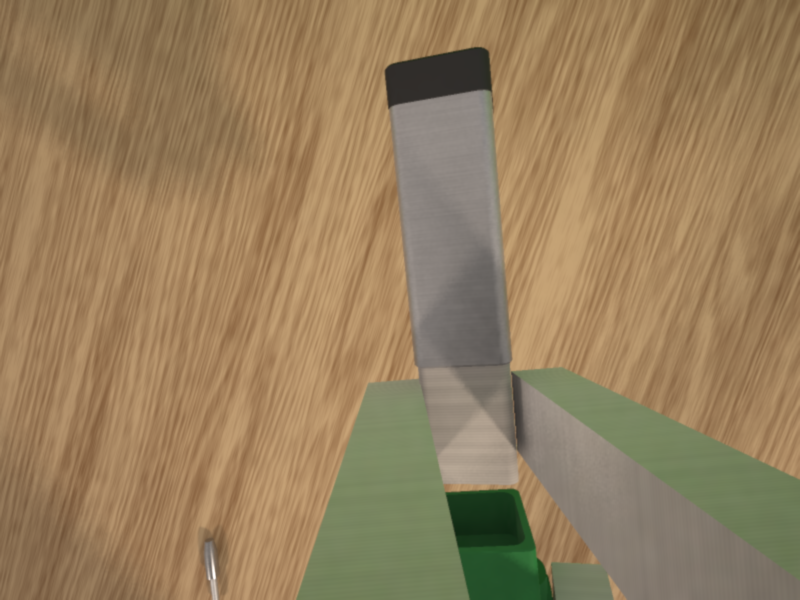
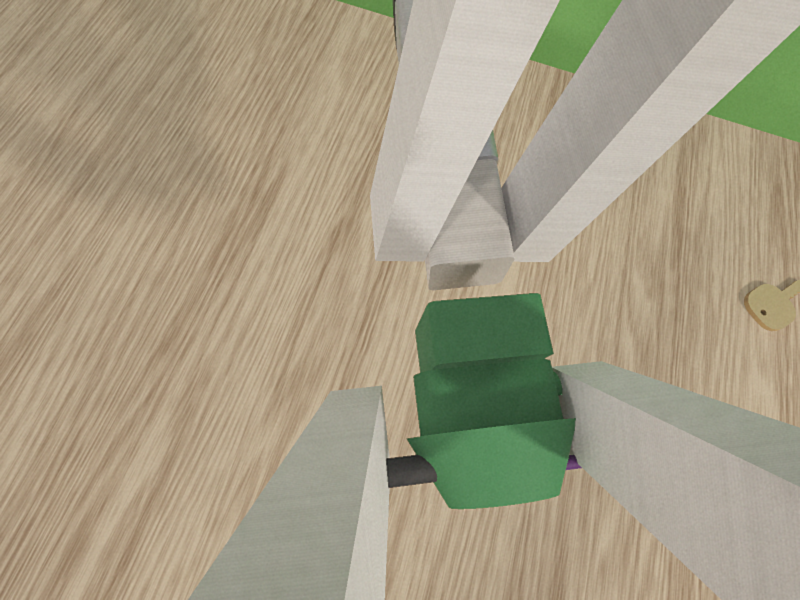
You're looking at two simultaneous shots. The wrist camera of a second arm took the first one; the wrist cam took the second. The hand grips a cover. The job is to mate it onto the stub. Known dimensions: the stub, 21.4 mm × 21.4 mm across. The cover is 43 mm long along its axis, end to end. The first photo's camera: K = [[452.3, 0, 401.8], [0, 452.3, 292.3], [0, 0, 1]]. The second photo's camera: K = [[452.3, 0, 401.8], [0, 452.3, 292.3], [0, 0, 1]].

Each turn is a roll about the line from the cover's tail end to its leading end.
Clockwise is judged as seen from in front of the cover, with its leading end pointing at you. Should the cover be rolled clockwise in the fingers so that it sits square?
Yes
